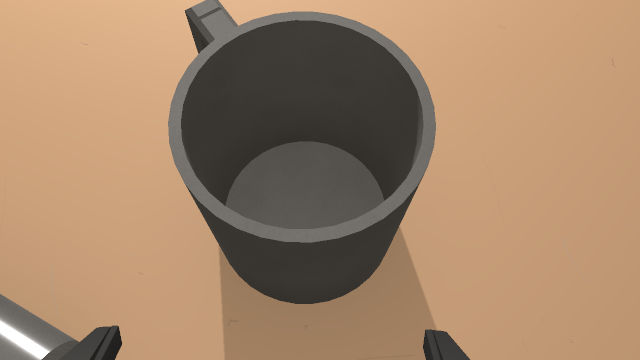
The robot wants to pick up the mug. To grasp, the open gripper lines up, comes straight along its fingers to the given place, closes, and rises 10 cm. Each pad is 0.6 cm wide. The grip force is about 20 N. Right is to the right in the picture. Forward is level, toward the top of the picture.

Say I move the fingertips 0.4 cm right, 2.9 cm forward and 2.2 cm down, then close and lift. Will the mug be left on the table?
Yes

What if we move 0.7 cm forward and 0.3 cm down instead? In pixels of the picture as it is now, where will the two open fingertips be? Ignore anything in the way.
(129, 307) and (419, 310)

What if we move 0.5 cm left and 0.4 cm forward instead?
(103, 317) and (402, 321)

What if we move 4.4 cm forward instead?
(145, 175) and (410, 179)

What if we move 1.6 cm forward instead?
(130, 272) and (418, 275)

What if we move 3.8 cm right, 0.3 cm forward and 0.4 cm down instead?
(273, 324) and (561, 328)

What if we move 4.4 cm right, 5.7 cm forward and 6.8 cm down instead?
(301, 217) and (482, 220)
